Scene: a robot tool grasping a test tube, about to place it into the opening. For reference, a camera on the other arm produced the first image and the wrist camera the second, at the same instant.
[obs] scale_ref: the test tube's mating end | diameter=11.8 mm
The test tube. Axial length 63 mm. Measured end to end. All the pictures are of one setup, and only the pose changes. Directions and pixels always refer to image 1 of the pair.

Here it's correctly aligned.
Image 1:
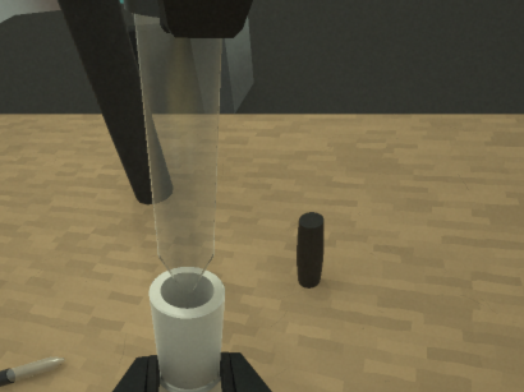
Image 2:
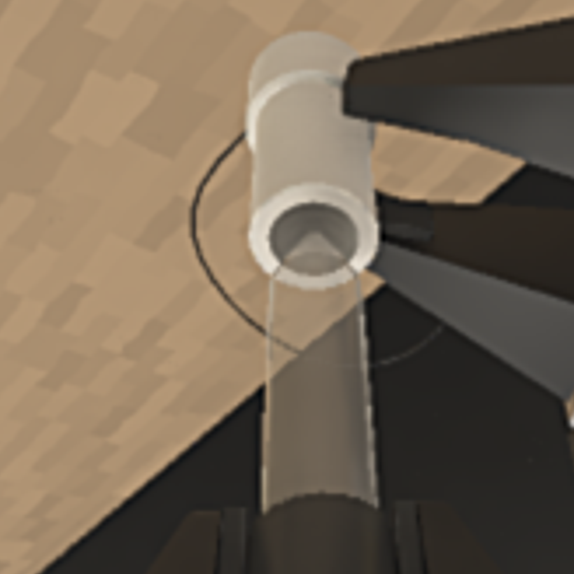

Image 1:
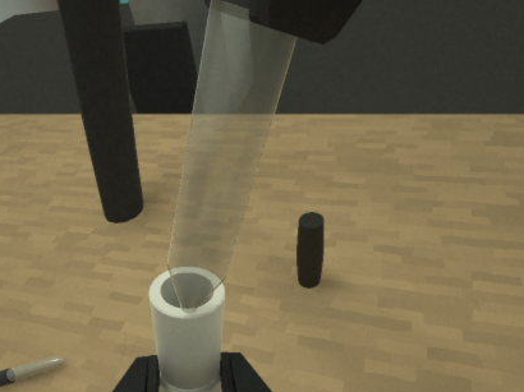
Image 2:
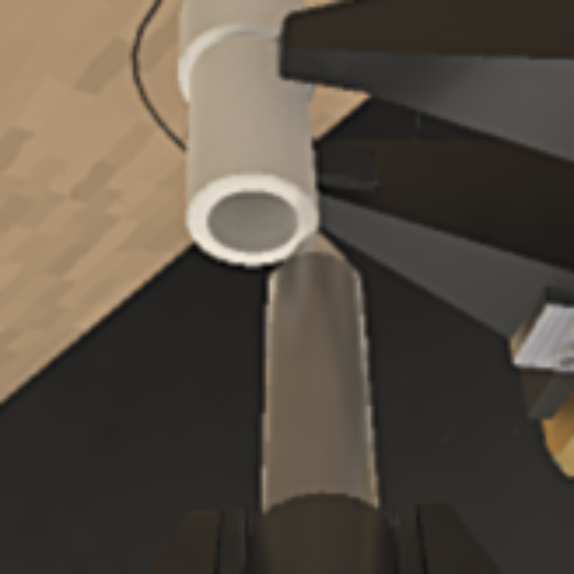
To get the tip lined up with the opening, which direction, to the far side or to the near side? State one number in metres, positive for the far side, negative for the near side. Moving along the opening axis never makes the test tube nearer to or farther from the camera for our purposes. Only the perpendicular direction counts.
+0.008
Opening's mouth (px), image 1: [187, 289]
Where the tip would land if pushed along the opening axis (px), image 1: [188, 315]

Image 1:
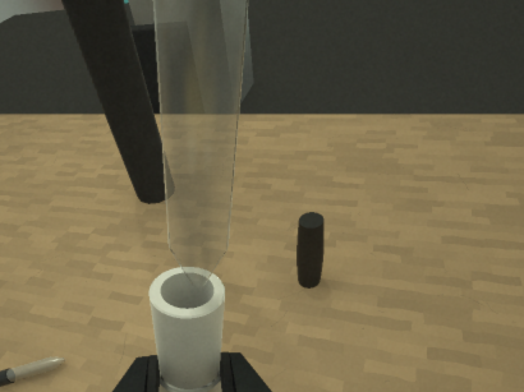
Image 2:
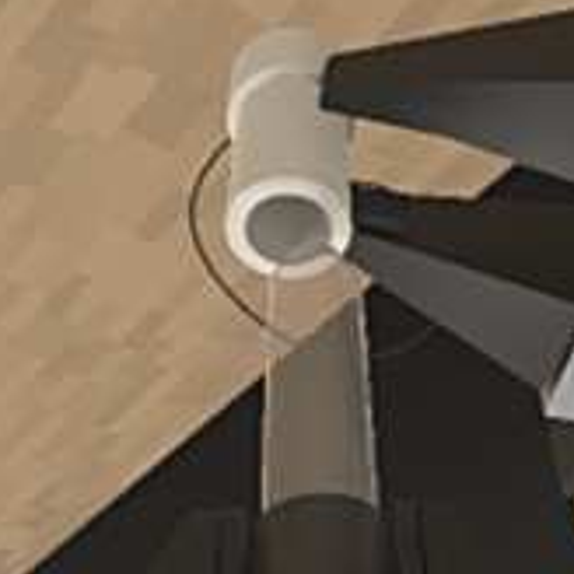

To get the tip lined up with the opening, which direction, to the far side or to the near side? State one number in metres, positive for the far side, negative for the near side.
+0.003

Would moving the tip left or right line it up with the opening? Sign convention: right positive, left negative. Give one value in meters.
-0.002
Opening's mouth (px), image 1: [187, 289]
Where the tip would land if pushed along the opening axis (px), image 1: [198, 298]

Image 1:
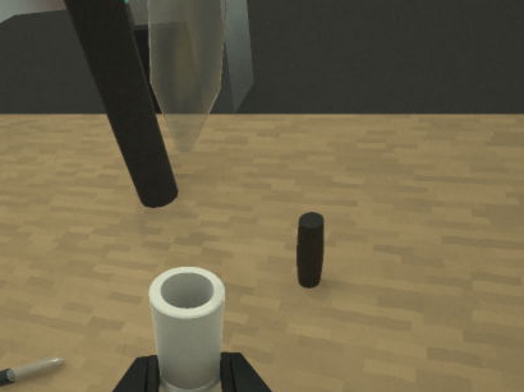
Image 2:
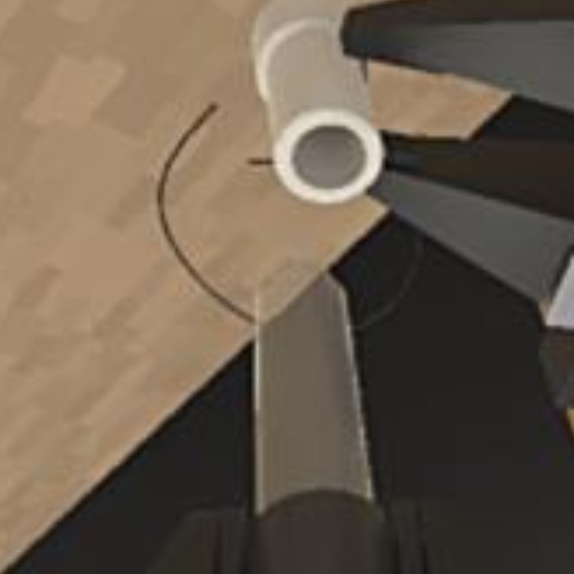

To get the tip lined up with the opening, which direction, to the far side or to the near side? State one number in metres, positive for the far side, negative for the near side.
-0.008

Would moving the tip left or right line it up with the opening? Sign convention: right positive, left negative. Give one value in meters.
0.000
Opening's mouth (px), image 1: [187, 289]
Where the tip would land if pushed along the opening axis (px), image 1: [187, 268]
